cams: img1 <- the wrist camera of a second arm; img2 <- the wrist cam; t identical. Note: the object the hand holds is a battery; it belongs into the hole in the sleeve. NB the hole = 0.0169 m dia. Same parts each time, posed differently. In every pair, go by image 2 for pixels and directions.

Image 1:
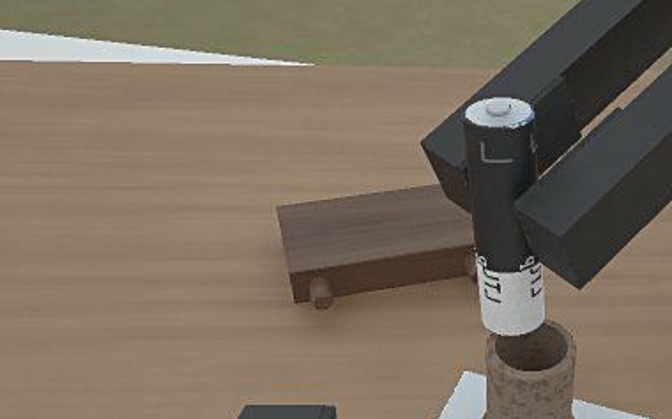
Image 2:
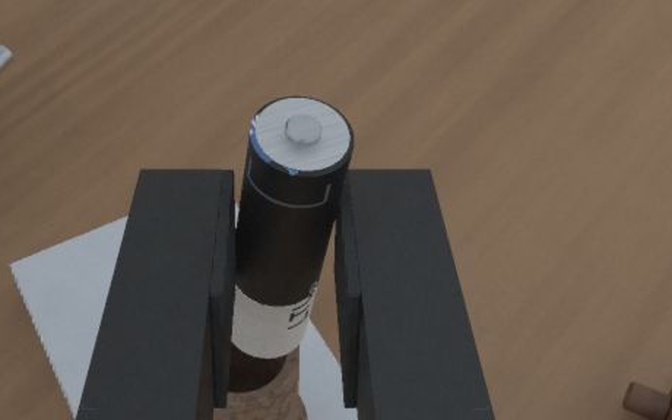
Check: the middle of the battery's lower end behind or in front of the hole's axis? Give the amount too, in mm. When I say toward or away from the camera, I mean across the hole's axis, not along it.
1.2 mm behind

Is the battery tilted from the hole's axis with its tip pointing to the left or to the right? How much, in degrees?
7° left
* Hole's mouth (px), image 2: x=239, y=349
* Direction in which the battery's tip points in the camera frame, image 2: [-0.12, 0.65, 0.75]

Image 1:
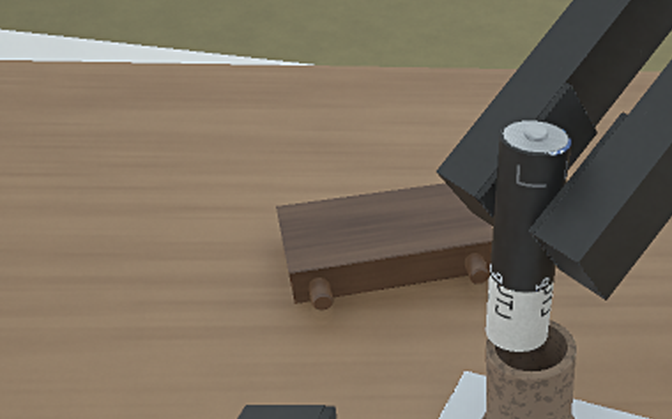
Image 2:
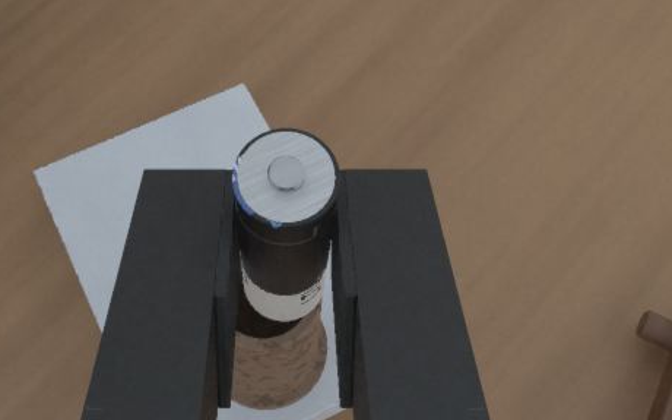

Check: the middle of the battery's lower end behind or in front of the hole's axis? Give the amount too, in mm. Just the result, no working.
1.1 mm behind

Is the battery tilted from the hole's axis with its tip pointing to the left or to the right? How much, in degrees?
0°
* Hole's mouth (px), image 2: x=263, y=292
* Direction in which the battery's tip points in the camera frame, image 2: [-0.01, 0.41, 0.91]

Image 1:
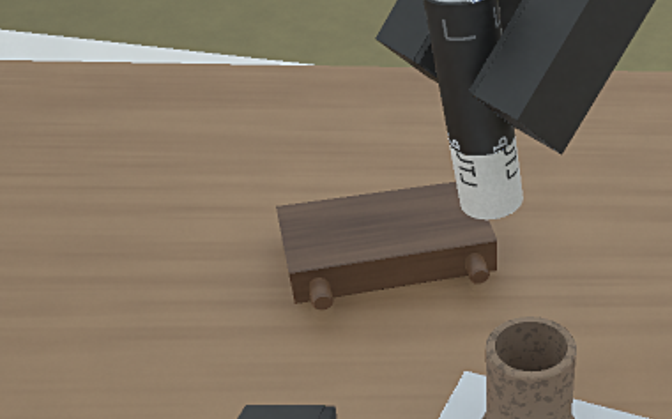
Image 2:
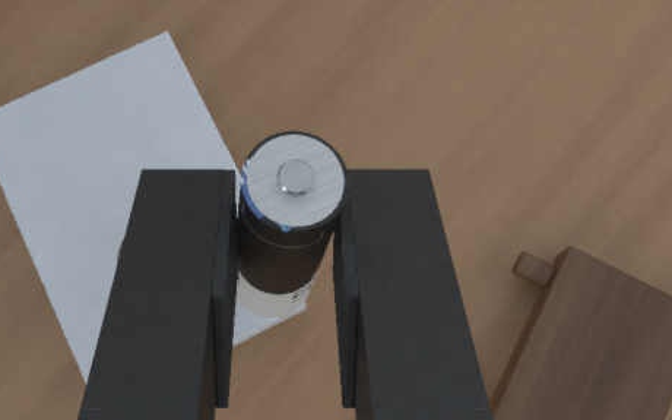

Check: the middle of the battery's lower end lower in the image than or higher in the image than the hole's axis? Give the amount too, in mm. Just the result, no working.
7.7 mm lower

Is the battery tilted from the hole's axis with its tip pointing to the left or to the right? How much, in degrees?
4° left
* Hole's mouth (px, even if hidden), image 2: x=167, y=262
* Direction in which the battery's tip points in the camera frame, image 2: [-0.08, 0.39, 0.92]

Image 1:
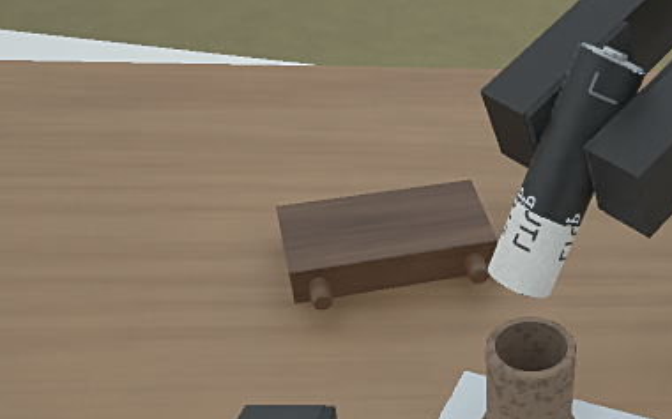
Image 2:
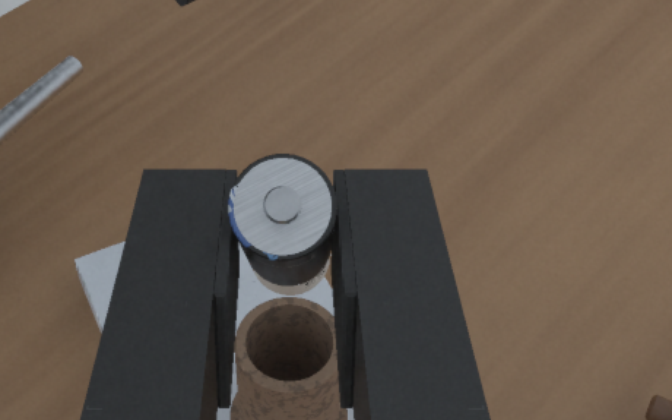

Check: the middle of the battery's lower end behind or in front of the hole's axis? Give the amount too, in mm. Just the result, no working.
4.5 mm behind

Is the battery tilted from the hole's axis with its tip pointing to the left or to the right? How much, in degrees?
1° right
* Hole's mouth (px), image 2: x=289, y=341
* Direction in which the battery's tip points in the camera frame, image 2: [0.02, 0.24, 0.97]
